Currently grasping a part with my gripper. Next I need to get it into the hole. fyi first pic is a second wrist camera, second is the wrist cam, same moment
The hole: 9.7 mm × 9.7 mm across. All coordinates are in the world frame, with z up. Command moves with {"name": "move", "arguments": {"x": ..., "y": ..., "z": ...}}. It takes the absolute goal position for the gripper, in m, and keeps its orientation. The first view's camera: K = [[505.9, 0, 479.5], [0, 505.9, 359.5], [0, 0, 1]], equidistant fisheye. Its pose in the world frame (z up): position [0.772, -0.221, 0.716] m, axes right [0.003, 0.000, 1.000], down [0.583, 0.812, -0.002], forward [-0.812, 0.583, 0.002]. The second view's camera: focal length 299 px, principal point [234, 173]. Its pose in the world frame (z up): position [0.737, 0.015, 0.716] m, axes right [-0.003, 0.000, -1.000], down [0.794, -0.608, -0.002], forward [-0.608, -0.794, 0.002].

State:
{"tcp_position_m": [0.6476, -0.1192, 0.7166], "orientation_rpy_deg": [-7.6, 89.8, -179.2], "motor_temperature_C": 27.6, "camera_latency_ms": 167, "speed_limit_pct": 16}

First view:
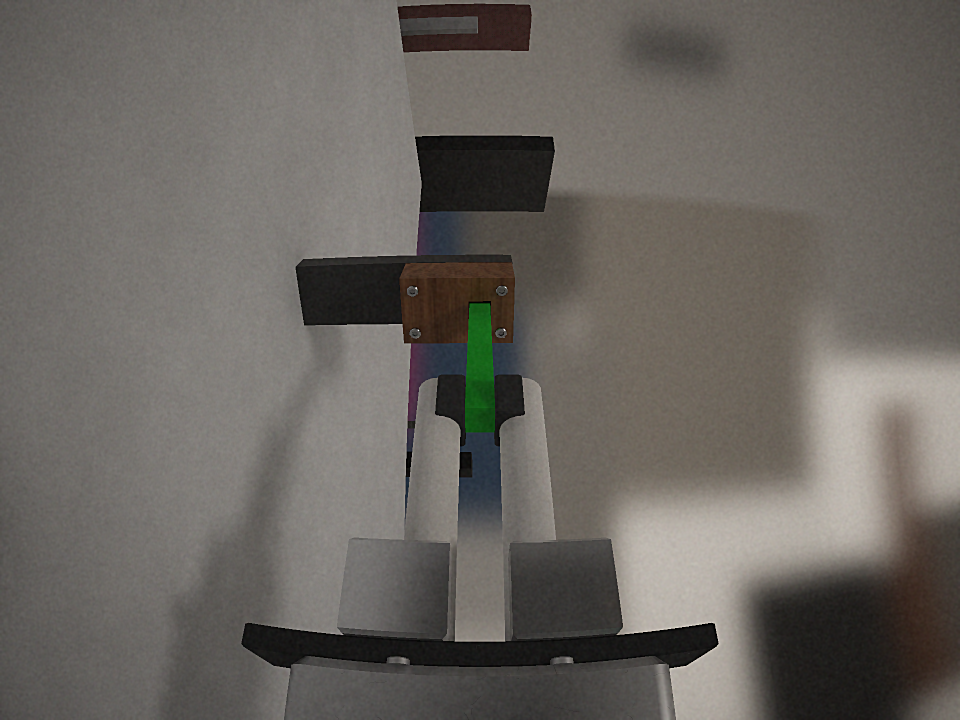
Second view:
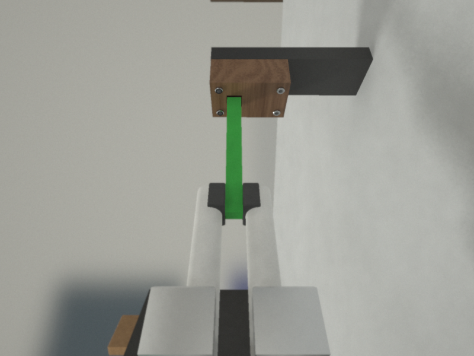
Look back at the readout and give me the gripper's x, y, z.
[0.6476, -0.1192, 0.7166]
